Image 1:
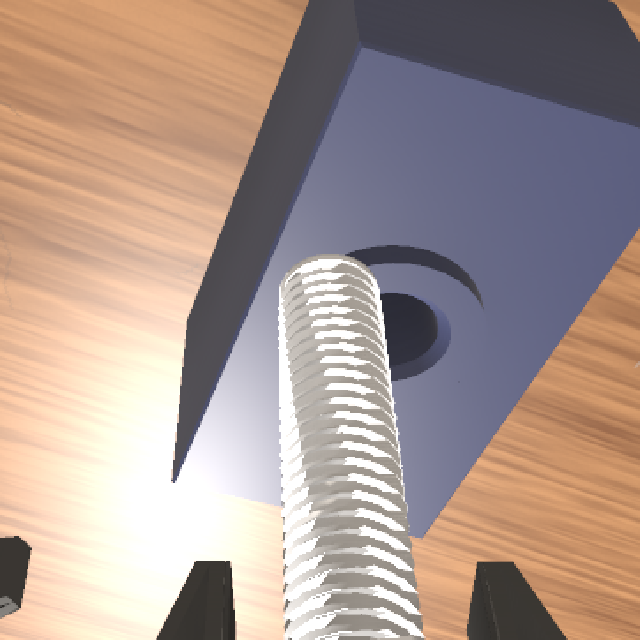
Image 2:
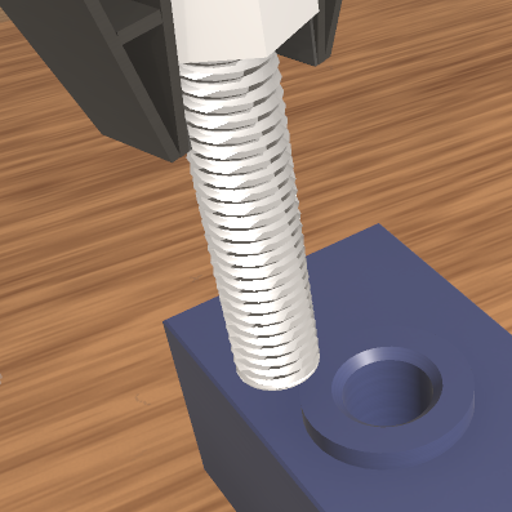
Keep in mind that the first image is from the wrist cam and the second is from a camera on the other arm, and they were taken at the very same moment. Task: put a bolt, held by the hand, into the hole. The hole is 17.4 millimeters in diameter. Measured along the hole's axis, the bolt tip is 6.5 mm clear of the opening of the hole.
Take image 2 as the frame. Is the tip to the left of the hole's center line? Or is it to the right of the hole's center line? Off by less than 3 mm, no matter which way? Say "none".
left
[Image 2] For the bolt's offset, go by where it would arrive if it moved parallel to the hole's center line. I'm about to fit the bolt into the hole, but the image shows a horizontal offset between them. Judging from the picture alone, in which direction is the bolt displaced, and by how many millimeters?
Left, 19.6 mm.
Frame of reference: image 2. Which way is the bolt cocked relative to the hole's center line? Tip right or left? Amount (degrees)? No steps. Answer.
0°
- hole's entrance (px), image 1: [388, 337]
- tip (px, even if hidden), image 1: [328, 289]
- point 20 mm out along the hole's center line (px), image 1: [400, 425]
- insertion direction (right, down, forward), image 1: [0.05, -0.60, 0.80]
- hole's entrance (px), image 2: [387, 385]
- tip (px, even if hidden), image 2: [278, 362]
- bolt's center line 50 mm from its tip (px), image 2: [235, 128]
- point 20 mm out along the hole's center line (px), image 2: [381, 307]
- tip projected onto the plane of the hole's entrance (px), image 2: [282, 386]
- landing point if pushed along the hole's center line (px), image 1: [326, 263]
